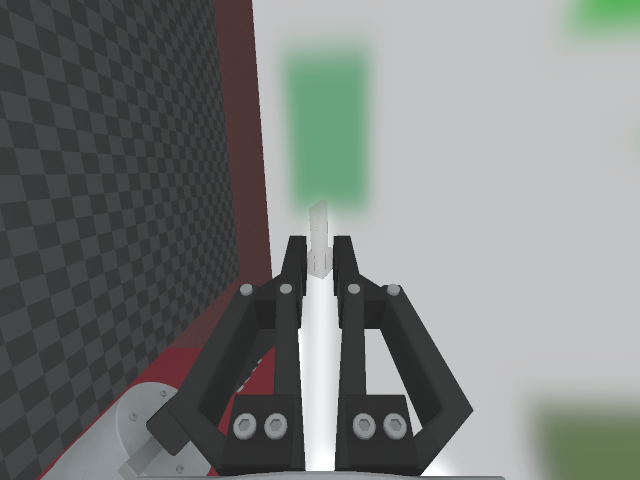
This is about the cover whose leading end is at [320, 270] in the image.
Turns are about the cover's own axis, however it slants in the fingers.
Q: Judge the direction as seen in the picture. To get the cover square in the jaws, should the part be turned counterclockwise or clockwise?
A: counterclockwise
